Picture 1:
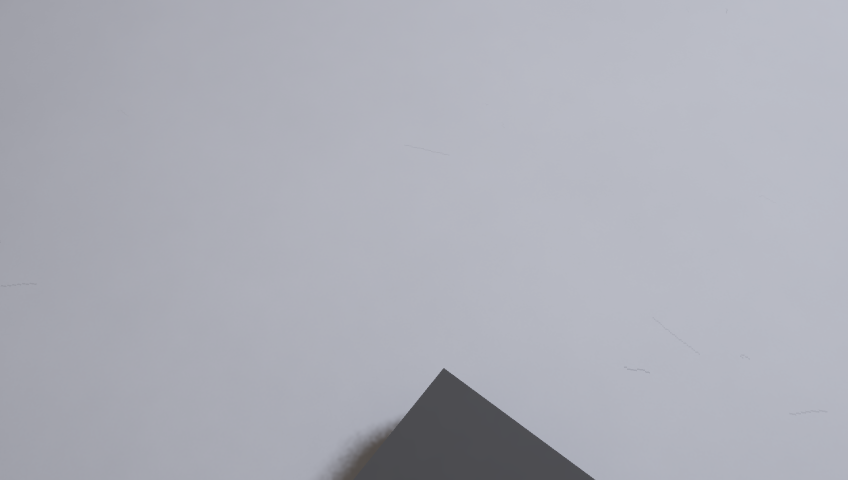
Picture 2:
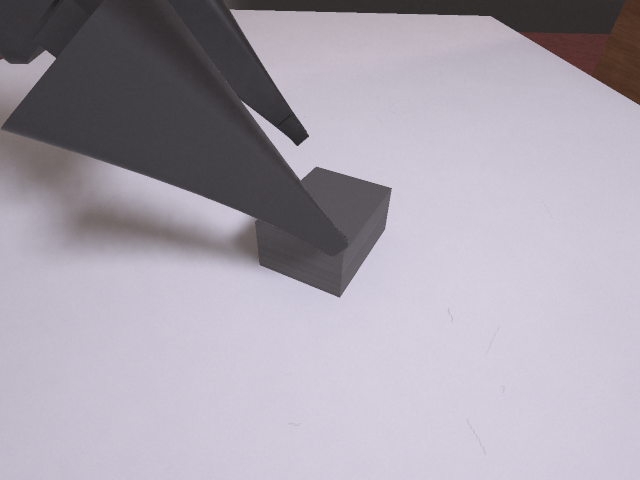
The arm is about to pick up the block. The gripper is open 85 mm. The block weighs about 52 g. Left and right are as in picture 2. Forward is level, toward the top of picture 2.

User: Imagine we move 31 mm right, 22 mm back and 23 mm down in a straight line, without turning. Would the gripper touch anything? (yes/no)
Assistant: yes
